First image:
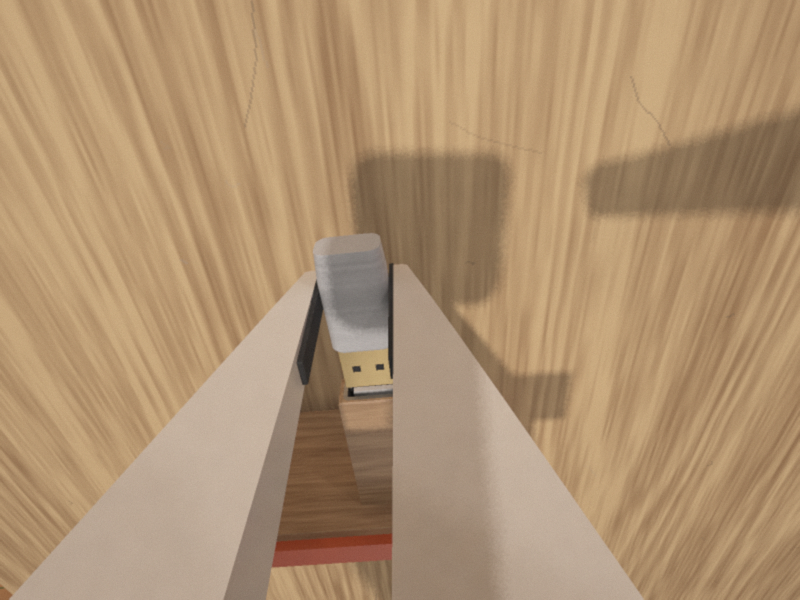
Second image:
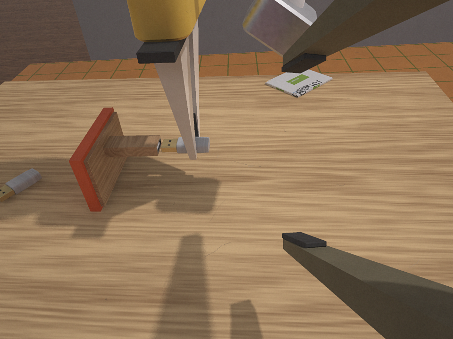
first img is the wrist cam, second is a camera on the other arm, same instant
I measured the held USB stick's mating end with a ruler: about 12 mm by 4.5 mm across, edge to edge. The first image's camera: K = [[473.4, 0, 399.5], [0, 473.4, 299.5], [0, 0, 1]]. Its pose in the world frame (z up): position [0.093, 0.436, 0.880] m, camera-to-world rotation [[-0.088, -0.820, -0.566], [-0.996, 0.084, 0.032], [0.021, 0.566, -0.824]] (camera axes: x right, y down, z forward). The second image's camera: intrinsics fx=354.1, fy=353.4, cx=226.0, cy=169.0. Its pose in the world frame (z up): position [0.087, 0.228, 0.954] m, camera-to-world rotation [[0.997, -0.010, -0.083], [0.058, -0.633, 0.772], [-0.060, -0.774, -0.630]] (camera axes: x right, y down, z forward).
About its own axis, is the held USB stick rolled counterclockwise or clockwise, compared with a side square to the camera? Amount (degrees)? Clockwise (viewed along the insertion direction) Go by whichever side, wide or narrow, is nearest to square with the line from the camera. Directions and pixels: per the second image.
Hard to tell from this view: somewhere between 14° counterclockwise and 45° counterclockwise. I'd look again from closer, or from another side.

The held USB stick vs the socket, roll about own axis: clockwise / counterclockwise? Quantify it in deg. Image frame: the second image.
0°

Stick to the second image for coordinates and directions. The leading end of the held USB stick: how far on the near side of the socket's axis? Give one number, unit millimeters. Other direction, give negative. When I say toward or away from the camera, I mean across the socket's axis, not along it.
+0.1

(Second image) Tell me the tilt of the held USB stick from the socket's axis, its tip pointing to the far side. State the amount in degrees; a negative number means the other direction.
-1

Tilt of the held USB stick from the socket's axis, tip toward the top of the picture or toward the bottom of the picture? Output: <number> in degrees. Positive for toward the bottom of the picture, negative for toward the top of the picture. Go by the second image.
0

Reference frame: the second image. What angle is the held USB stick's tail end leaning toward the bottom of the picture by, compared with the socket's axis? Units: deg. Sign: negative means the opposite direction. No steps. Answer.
0
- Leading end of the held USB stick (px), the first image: (372, 379)
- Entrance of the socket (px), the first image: (373, 388)
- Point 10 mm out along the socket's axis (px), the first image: (367, 356)
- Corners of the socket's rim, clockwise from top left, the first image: (348, 383), (398, 379), (398, 393), (347, 397)
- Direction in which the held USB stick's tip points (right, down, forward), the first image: [0.10, 0.82, 0.56]
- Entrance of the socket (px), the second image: (159, 145)
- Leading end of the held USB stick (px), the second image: (162, 145)
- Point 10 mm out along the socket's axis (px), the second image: (171, 145)
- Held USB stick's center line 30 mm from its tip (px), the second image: (201, 144)
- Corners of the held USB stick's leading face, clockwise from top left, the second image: (163, 138), (164, 143), (161, 152), (160, 147)
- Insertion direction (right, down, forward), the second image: [-1.00, 0.01, 0.08]
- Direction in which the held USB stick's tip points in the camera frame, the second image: [-1.00, 0.01, 0.06]
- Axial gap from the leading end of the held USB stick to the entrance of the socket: 2.9 mm
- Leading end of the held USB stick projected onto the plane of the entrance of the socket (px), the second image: (159, 145)
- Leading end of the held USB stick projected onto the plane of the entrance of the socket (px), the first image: (373, 388)
